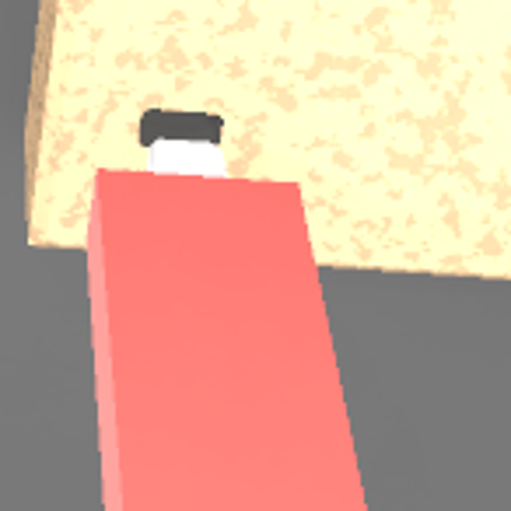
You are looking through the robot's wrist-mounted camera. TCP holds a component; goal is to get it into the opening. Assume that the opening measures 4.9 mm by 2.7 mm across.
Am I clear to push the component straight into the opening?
Yes. It's lined up and straight, so guide it straight in.
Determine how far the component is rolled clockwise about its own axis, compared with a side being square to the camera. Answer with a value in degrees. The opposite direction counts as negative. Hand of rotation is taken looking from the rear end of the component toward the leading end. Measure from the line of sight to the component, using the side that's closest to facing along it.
15
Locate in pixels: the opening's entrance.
(180, 130)
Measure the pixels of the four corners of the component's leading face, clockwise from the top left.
(156, 138), (214, 142), (210, 166), (152, 162)
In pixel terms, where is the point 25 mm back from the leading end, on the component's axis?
(222, 441)
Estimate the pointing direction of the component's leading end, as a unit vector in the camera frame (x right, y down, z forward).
[-0.01, -0.65, 0.76]
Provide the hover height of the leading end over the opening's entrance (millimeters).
2.3 mm
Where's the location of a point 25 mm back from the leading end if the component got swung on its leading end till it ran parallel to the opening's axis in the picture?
(222, 441)
